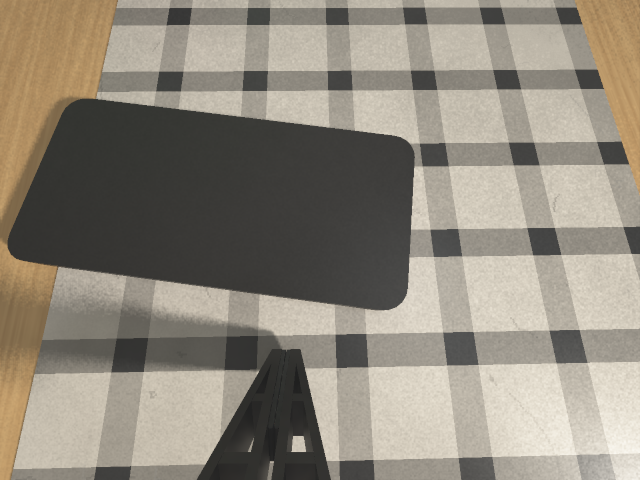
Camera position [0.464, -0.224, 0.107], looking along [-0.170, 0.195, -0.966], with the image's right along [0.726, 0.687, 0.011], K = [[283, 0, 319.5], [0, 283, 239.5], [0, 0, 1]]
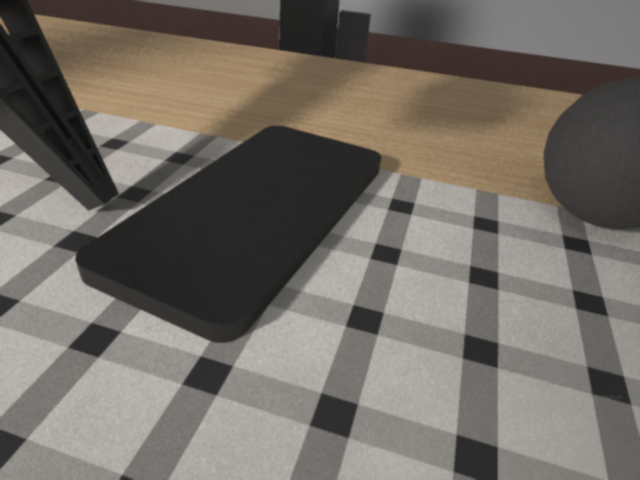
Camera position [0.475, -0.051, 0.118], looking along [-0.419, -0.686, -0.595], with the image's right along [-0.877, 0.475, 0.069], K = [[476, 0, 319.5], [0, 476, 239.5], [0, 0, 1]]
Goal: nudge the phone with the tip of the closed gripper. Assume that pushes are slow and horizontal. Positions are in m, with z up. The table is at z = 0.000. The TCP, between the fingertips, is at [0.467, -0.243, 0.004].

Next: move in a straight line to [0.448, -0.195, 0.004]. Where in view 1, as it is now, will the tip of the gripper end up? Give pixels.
[340, 228]

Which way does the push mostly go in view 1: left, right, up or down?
up

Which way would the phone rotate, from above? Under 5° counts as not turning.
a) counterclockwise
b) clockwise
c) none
a

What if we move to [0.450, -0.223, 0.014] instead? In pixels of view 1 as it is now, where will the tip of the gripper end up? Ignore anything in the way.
[288, 282]

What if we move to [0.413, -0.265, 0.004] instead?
[133, 299]

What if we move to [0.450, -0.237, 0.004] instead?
[264, 316]
